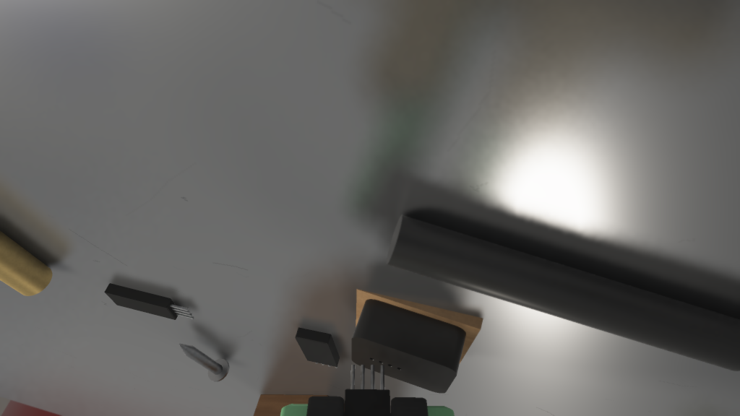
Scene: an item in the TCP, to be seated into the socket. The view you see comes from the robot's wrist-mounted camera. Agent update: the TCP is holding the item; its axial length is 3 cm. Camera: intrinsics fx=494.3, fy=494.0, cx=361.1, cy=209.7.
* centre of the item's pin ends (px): (367, 365)
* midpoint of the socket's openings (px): (385, 363)
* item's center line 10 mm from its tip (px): (367, 405)
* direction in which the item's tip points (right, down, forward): [0.02, -0.84, 0.55]
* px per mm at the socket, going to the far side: 1.1
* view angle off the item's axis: 74.4 degrees
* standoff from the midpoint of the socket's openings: 2.7 mm
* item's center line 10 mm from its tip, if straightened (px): (354, 403)
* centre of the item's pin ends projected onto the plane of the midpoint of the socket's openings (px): (371, 355)
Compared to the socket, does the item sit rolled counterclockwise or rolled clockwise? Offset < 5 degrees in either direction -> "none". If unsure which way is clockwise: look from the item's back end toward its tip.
none
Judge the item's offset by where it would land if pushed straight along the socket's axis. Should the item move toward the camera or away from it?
away
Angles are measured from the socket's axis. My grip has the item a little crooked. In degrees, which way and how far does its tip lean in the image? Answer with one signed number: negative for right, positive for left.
18.2°
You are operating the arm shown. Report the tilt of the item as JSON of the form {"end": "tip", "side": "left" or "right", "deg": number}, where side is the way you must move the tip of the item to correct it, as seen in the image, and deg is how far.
{"end": "tip", "side": "right", "deg": 18.2}
